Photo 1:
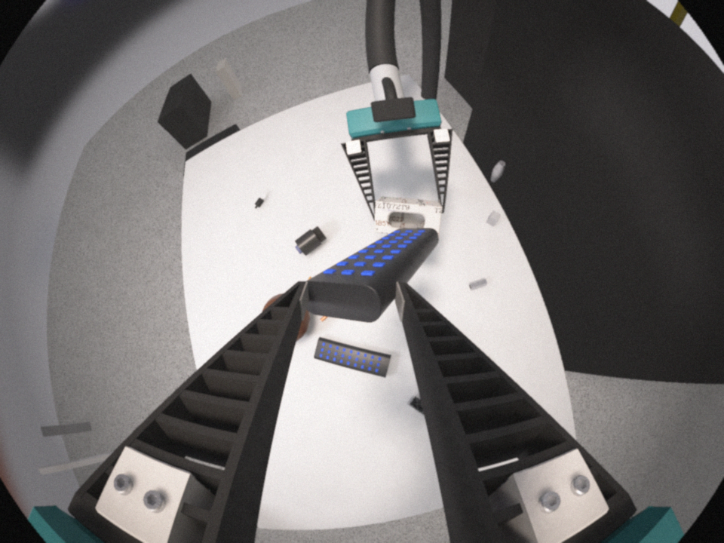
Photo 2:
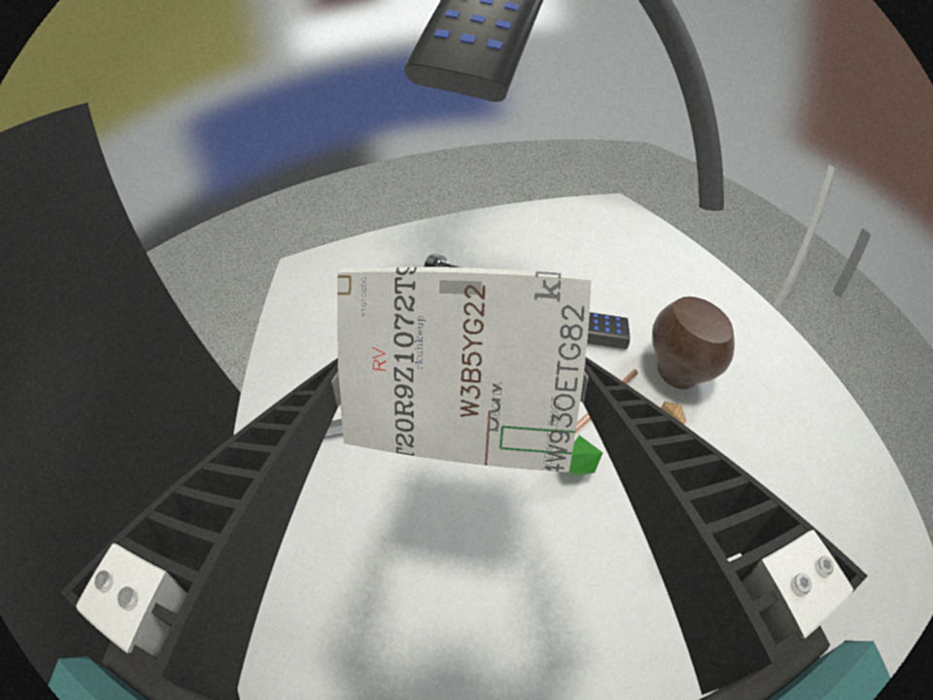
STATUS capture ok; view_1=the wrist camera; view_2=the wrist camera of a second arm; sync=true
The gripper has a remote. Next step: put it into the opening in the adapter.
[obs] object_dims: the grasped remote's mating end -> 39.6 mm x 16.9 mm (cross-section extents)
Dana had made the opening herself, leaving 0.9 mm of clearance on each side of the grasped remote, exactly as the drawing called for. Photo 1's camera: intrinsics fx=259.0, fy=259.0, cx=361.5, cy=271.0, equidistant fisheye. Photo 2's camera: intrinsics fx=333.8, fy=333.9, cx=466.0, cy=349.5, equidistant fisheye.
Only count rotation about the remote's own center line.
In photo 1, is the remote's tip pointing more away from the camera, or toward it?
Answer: away
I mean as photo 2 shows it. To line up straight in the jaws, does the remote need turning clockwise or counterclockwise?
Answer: counterclockwise
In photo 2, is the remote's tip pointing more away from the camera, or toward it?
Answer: toward
